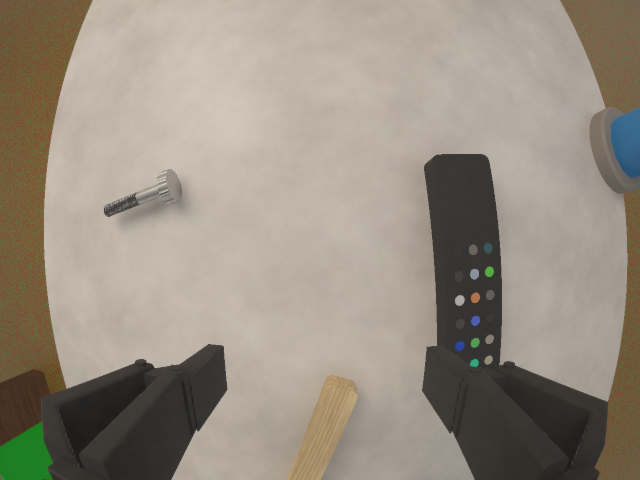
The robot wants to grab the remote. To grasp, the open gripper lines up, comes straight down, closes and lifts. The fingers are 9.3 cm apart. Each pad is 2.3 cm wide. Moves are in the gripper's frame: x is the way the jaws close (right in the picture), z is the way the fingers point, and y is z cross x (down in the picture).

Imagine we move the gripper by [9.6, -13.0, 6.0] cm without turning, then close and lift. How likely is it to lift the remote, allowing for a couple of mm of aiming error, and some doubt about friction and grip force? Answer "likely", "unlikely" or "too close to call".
unlikely

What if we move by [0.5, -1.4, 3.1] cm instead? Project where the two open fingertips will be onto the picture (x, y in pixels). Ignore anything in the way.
[250, 324] and [417, 324]

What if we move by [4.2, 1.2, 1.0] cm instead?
[316, 387] and [487, 373]

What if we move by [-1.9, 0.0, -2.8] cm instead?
[161, 388] and [399, 402]

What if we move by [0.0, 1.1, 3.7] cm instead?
[246, 360] and [403, 361]

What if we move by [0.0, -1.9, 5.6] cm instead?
[251, 305] and [398, 306]

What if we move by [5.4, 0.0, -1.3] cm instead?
[343, 386] and [531, 364]

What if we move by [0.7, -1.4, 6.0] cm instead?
[264, 312] and [407, 312]

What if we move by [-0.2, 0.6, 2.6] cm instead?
[237, 359] and [405, 360]
